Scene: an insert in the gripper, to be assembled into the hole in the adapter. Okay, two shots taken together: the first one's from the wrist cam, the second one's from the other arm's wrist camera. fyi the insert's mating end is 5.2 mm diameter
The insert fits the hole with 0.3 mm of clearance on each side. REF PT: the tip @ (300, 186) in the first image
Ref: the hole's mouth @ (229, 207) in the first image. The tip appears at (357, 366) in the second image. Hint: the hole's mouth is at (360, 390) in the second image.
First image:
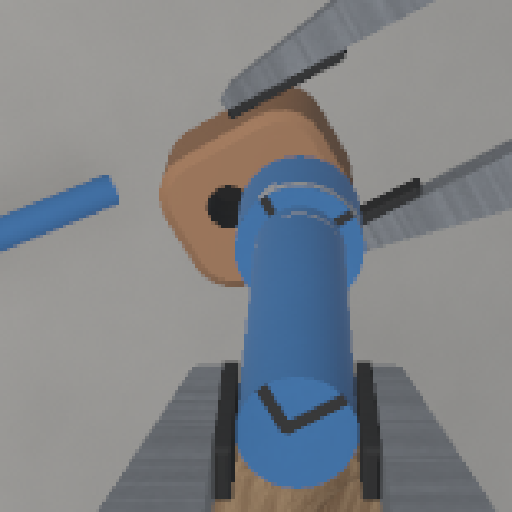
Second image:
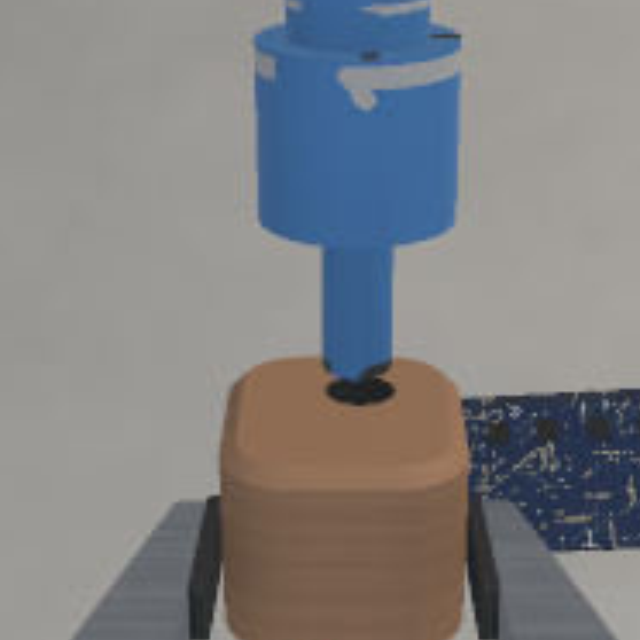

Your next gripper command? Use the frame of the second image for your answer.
Move the insert 10.3 mm away from the camera. Then guide it straight in.
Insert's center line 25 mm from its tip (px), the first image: (299, 251)
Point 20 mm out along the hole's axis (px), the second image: (361, 153)
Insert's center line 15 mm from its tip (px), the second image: (357, 170)
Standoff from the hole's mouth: 6.7 mm
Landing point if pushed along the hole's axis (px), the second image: (356, 446)
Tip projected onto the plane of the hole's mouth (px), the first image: (300, 171)
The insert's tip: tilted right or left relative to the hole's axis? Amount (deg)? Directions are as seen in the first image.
0 degrees
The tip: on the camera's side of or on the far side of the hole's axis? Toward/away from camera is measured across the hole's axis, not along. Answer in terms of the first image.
Camera's side
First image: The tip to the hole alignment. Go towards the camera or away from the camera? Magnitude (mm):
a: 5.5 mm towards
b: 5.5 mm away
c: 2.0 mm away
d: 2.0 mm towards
b
